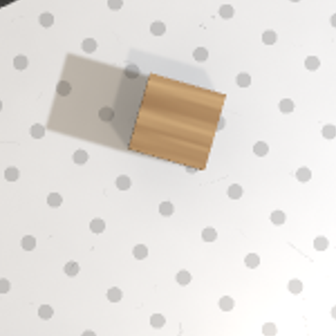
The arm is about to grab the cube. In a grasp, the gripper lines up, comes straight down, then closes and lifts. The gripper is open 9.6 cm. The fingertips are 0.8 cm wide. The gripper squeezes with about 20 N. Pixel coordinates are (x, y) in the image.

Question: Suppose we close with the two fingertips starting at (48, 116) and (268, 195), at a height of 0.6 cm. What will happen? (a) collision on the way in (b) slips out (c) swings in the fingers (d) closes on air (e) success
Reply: e
